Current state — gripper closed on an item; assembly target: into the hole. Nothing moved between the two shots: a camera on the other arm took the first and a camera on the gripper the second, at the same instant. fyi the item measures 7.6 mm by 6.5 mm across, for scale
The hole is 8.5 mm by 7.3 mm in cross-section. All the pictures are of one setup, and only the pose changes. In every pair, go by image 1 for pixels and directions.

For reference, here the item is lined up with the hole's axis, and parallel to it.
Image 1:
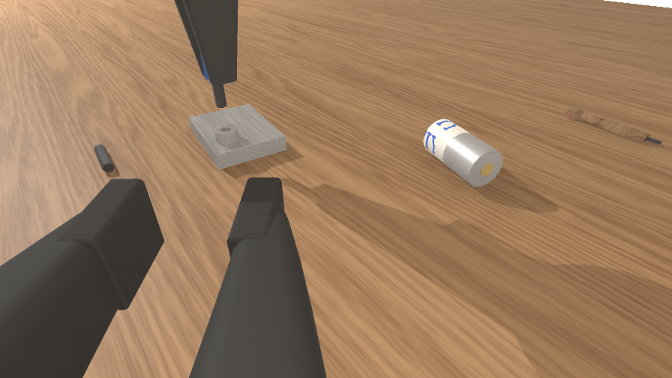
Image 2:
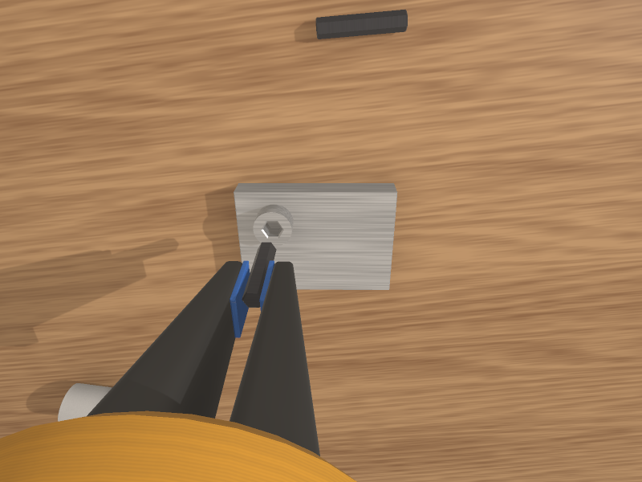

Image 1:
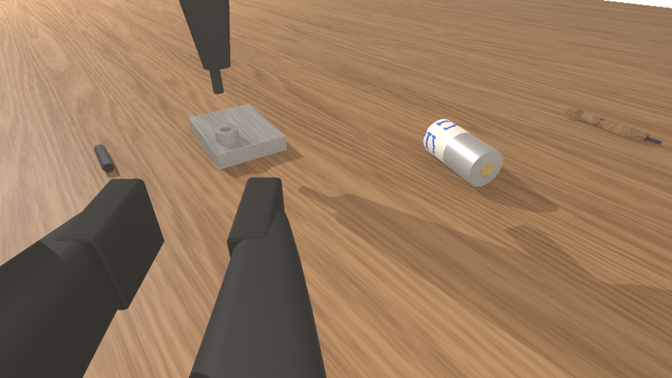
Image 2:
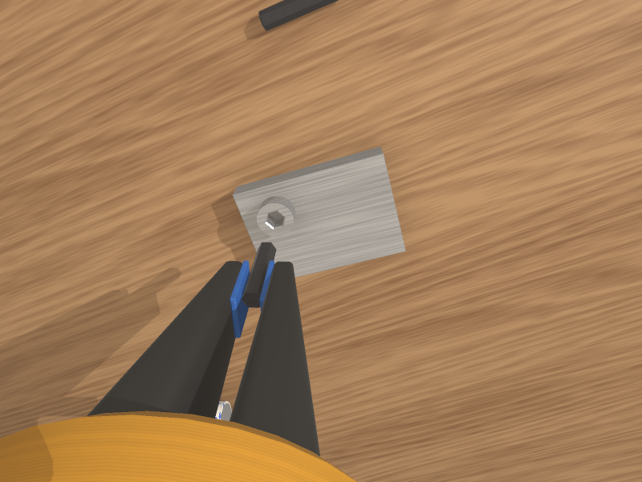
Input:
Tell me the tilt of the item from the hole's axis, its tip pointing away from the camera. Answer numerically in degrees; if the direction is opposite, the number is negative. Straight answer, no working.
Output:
0
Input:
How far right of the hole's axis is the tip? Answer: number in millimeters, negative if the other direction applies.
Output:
0.0

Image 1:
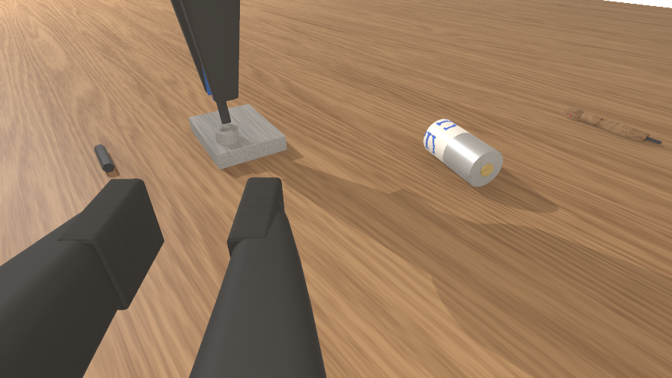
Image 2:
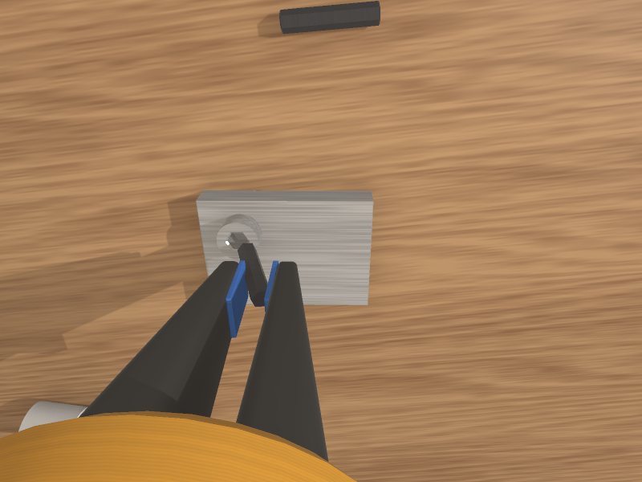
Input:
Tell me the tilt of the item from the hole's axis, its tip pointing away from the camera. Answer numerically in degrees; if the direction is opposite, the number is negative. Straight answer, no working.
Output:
-18
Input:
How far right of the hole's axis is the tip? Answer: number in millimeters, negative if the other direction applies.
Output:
1.3

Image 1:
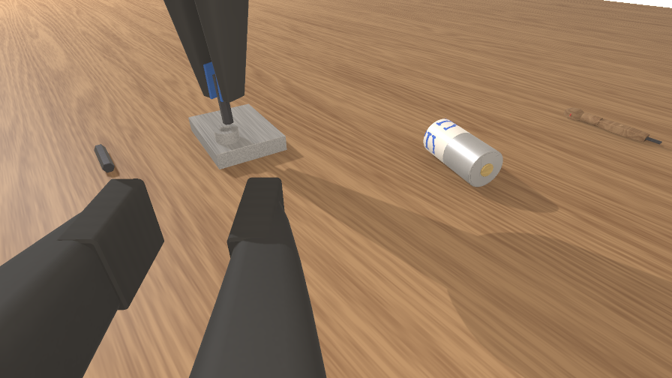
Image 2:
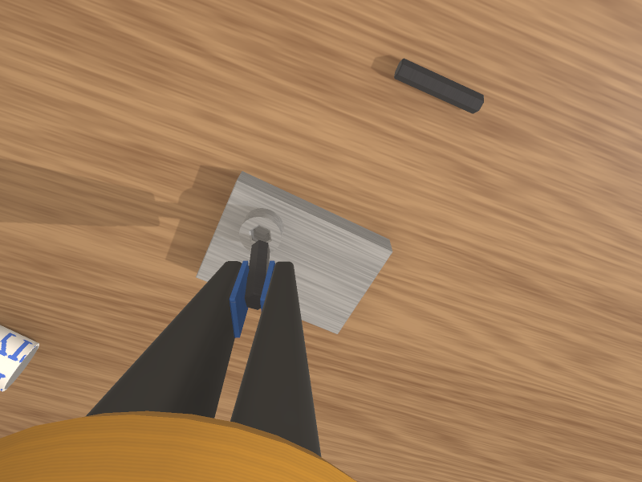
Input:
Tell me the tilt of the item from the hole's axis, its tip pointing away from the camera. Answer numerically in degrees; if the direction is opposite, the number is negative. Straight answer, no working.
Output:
-6
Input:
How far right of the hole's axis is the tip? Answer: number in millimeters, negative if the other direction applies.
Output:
2.5

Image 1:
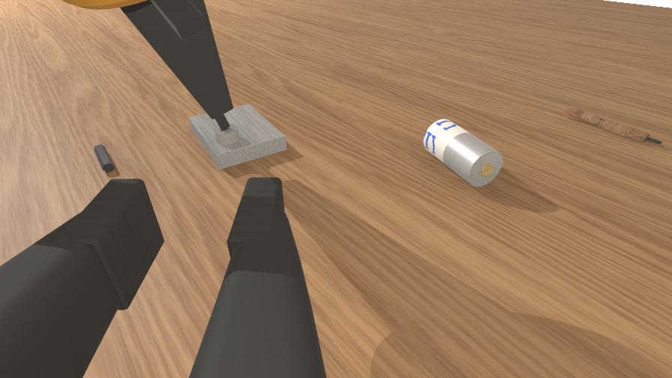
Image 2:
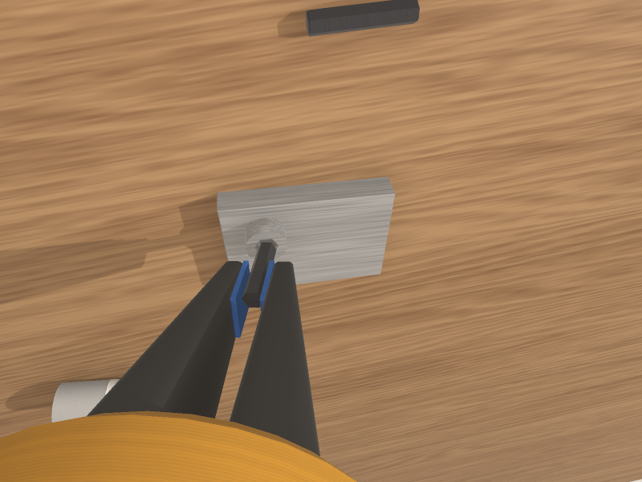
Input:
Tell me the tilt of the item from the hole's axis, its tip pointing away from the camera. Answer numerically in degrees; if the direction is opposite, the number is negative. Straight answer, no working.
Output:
15
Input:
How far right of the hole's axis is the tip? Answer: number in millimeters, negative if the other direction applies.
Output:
-0.3
